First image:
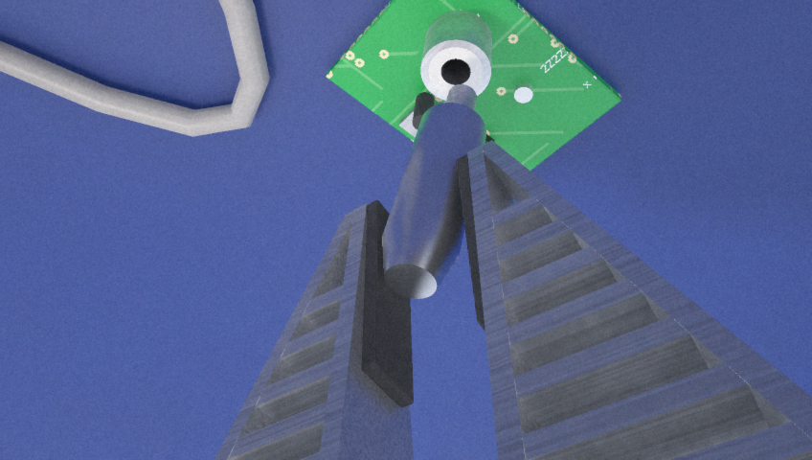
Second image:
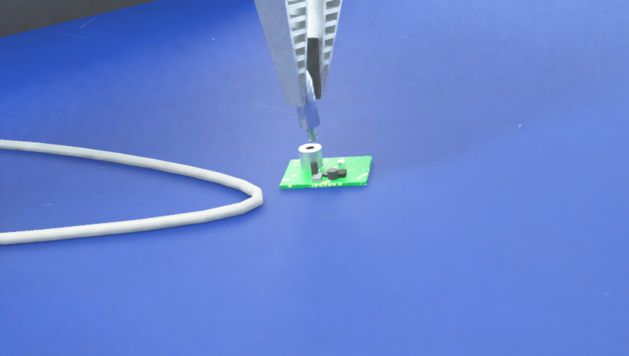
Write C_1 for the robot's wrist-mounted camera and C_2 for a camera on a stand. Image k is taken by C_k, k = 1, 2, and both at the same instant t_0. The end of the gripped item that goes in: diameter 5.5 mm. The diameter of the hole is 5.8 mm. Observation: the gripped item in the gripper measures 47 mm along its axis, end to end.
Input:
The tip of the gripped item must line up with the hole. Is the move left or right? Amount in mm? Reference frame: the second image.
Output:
Left, 2.4 mm

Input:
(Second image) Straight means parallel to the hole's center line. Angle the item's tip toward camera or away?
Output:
toward

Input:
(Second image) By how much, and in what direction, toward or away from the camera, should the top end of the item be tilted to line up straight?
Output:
7° away from the camera

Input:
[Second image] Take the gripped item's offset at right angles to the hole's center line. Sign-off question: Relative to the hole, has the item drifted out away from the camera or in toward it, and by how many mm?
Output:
In toward the camera, 0.8 mm

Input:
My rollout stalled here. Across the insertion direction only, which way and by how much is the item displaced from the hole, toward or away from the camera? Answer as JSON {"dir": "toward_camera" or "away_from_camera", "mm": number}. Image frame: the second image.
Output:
{"dir": "toward_camera", "mm": 0.8}
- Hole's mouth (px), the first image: (455, 71)
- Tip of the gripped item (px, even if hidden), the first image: (463, 93)
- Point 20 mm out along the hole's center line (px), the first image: (449, 132)
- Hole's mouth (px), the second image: (310, 147)
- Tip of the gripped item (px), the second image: (313, 140)
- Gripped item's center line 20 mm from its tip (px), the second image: (307, 110)
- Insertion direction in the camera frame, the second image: [0.10, 0.92, 0.39]
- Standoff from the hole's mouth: 4.5 mm
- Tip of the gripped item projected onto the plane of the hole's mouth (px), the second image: (314, 147)
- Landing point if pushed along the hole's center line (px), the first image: (464, 81)
